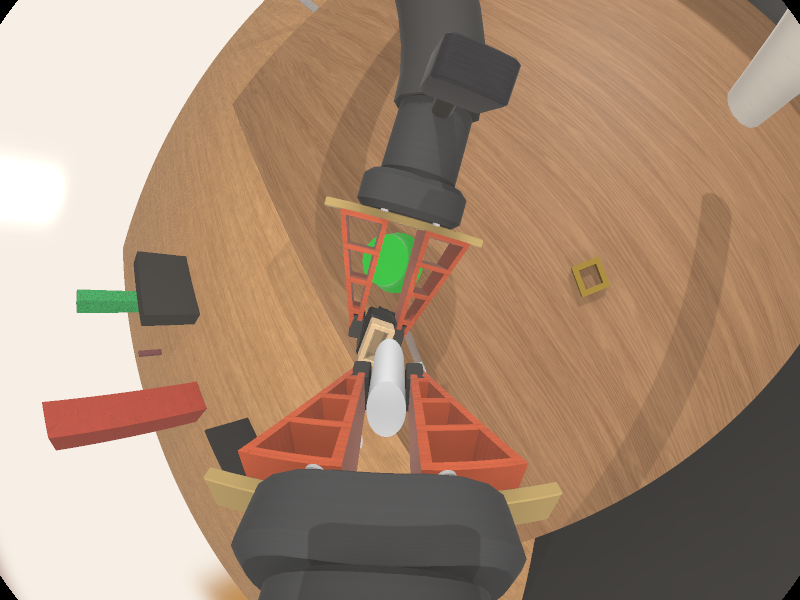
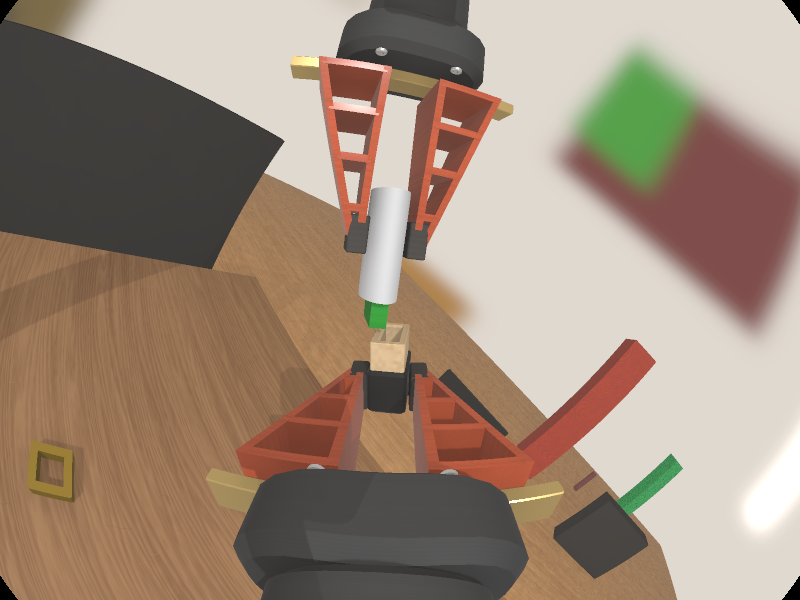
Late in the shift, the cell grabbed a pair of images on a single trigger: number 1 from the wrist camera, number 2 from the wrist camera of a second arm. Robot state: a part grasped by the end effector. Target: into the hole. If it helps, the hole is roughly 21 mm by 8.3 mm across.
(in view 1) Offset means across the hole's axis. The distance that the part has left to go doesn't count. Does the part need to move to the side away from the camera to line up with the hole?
No
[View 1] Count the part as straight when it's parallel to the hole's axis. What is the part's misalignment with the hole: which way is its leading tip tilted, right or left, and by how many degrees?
Right, 6.2 degrees
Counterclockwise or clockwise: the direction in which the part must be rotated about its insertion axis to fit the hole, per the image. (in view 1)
clockwise
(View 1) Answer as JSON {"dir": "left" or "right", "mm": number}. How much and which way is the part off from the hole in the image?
{"dir": "right", "mm": 8}
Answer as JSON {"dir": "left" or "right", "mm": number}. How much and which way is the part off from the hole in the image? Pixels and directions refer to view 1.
{"dir": "right", "mm": 8}
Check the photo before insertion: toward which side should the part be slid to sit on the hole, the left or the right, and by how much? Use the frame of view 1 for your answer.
The left, 8 mm
